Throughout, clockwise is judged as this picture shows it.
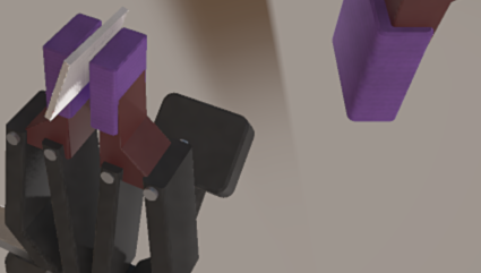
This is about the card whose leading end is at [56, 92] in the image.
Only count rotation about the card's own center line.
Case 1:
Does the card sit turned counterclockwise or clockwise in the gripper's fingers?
Clockwise
